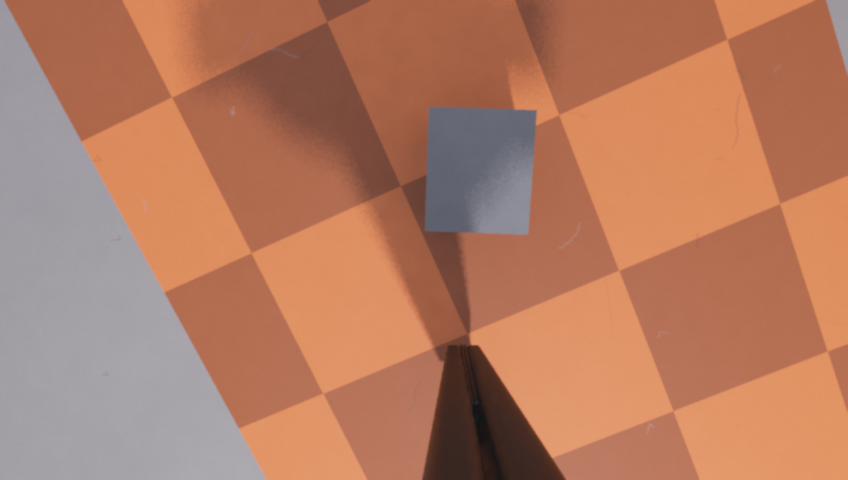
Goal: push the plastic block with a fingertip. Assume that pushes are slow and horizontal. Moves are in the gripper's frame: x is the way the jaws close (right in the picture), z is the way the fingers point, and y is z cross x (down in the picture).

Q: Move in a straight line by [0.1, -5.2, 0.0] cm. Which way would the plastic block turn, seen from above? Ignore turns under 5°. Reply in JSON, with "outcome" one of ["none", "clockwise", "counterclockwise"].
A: {"outcome": "none"}
